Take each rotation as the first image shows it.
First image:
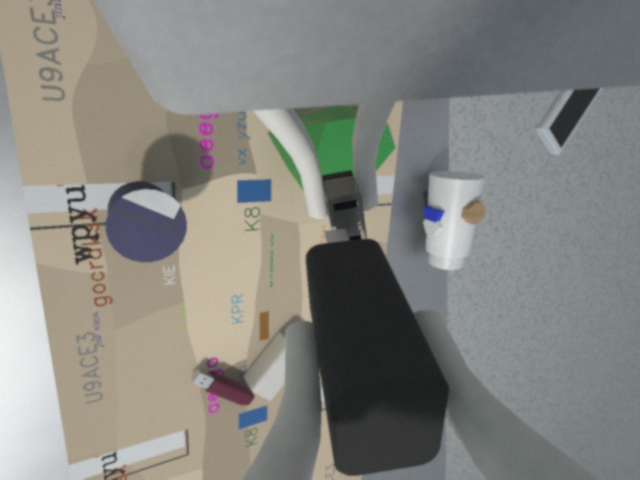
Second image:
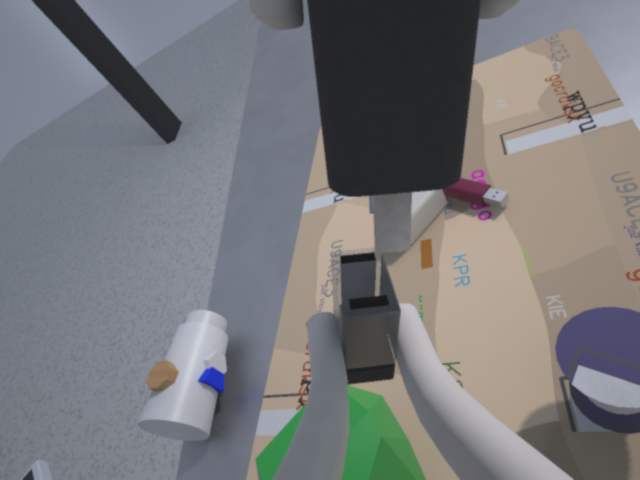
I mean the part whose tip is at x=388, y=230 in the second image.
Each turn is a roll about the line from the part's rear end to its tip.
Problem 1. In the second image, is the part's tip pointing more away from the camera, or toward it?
Away

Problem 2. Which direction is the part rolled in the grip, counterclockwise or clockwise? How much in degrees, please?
0°
